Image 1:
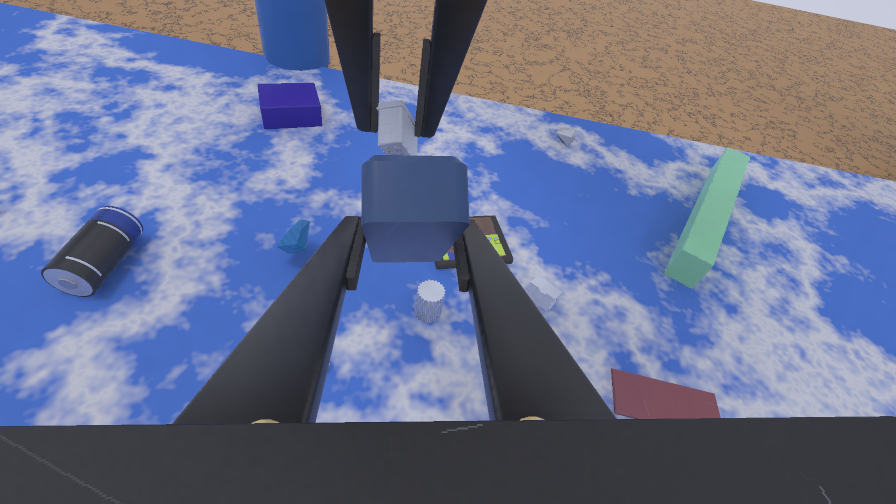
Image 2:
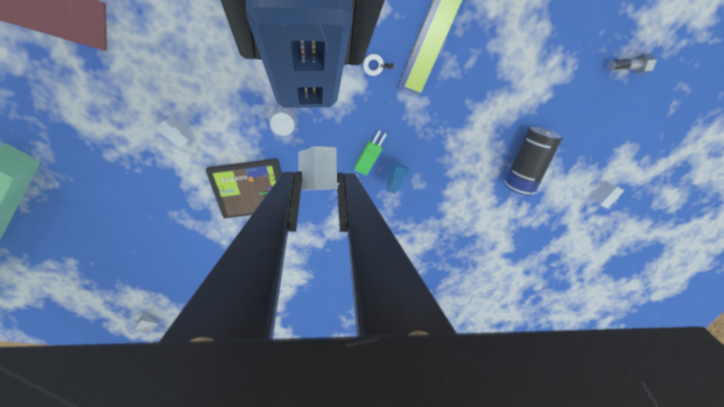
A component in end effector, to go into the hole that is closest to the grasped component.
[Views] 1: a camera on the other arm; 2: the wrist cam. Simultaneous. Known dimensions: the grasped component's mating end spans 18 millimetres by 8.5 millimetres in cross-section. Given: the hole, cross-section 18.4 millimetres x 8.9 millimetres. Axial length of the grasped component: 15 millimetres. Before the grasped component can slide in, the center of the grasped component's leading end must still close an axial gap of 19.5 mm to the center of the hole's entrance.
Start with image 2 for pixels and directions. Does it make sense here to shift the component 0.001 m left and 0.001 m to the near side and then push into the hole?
Not yet. Tilt the component's rear end 2.1° right and 3.4° to the near side, pivoting on its leading end. Turn it 20.6° counterclockwise, as seen from its rear end. Then make that move, and slide it straight in.

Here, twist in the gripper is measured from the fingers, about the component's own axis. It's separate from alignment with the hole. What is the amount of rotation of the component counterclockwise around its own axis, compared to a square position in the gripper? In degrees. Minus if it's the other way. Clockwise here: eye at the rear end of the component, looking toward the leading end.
-21.6
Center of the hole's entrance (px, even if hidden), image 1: (402, 208)
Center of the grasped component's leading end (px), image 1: (398, 155)
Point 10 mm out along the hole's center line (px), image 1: (402, 180)
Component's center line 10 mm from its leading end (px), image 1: (399, 128)
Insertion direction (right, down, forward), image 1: [0.03, 0.99, -0.15]
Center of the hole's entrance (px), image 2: (310, 96)
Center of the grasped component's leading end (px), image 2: (316, 149)
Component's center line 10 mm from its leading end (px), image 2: (317, 176)
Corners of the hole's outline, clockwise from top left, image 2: (296, 87), (323, 86), (322, 104), (299, 104)
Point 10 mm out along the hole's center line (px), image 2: (311, 123)
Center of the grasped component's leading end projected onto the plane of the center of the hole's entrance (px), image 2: (313, 97)
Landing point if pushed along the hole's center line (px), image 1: (399, 209)

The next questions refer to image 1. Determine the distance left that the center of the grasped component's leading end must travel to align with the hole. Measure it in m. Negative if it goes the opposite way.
-0.001

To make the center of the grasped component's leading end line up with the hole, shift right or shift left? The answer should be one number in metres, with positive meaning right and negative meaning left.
0.001
